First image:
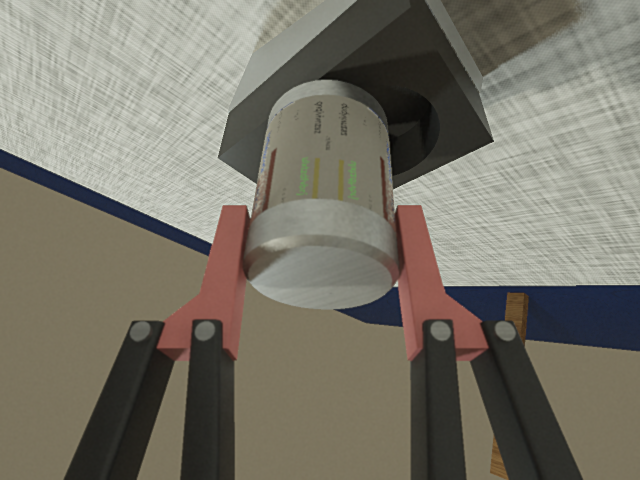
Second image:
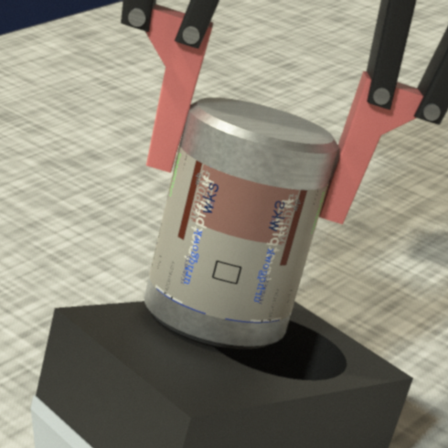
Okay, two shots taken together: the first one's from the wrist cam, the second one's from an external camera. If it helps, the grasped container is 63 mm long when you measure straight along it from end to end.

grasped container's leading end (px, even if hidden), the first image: [327, 129]
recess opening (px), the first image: [377, 138]
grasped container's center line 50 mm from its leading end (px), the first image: [321, 243]
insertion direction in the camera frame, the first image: [0.03, -0.85, 0.53]
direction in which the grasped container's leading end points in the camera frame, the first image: [0.05, -0.85, 0.53]
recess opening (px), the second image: [274, 343]
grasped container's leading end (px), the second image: [214, 318]
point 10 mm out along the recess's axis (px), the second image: [283, 314]
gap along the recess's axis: 1.4 mm
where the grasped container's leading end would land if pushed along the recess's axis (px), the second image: [212, 322]
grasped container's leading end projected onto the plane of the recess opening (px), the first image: [327, 127]
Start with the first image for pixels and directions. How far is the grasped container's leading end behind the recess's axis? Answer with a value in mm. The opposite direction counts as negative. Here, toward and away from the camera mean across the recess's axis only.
-6.5
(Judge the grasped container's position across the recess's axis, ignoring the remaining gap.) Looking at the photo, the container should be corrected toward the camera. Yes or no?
No
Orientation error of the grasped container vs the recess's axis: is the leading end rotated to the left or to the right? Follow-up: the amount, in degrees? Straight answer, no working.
right, 1°
